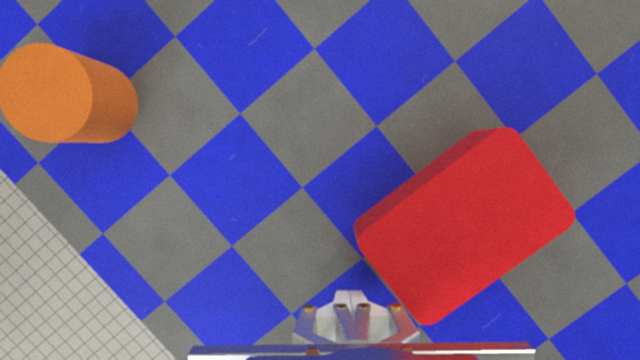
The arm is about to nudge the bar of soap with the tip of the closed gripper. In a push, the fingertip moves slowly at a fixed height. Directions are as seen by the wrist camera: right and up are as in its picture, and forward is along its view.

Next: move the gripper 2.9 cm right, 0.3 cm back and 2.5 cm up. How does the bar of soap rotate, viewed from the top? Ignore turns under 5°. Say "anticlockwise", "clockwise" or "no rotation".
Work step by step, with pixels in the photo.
The push goes from [349, 305] to [405, 261].
In the photo, it goes mostly right.
The center of mass is at [454, 223].
The push's line passes through the center of mass.
Pushing right, through the center of mass, slides it with almost no turn.
Answer: no rotation
